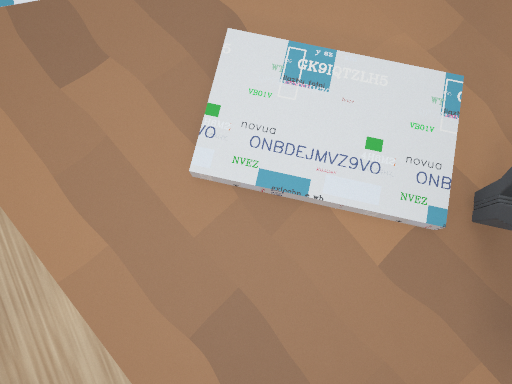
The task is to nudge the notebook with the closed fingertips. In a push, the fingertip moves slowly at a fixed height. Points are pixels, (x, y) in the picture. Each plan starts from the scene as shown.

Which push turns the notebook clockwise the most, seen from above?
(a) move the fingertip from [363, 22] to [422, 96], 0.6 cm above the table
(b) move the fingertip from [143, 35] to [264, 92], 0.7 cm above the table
(a)

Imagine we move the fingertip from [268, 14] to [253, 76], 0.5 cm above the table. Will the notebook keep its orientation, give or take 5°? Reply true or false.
false

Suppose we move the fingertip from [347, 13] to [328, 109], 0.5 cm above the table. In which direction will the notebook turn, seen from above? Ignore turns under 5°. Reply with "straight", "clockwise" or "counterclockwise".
straight
